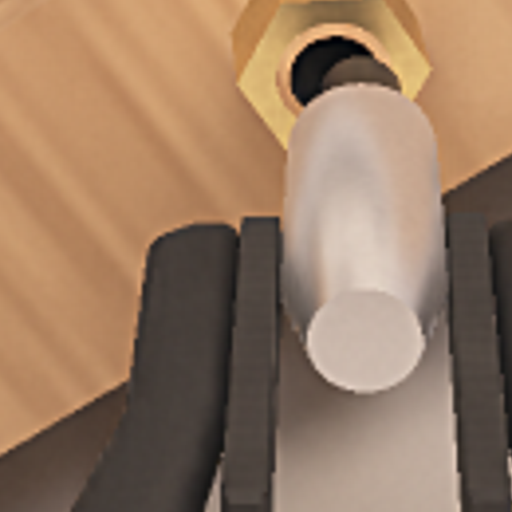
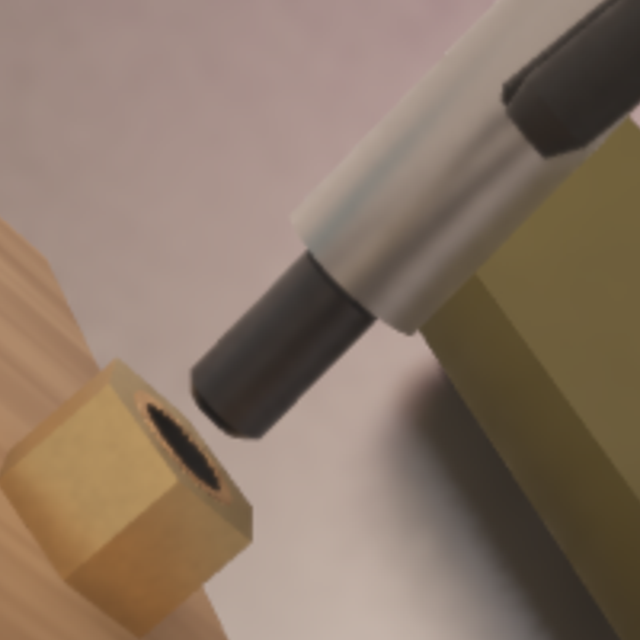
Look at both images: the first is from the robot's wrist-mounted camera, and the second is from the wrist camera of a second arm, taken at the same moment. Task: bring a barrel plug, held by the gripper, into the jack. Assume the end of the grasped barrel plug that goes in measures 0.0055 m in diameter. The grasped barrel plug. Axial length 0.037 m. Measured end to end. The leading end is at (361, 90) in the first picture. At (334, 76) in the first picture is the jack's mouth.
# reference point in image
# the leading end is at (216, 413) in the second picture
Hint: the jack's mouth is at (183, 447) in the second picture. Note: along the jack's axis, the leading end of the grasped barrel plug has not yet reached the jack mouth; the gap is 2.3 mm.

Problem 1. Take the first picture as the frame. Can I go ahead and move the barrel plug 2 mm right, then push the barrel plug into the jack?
No. That move goes the wrong way. Swing the barrel plug's tail end 4 degrees right and 6 degrees to the far side, pivoting on its leading end. Move the barrel plug 2 mm left. Then slide it straight in.
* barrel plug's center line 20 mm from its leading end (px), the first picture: (362, 211)
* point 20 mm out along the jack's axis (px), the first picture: (362, 221)
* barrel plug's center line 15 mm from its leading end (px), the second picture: (403, 221)
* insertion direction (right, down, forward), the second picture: [-0.76, 0.66, 0.01]
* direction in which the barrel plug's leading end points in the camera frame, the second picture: [-0.69, 0.72, 0.11]
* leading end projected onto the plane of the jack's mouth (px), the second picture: (184, 440)
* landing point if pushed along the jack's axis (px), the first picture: (357, 75)
